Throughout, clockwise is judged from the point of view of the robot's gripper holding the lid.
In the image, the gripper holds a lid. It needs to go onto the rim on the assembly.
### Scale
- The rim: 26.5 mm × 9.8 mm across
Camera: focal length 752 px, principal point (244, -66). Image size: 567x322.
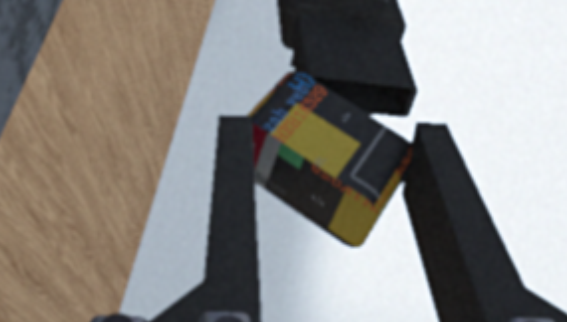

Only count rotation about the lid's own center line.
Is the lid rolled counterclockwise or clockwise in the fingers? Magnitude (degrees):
Clockwise, 10°

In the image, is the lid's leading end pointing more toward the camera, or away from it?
Away
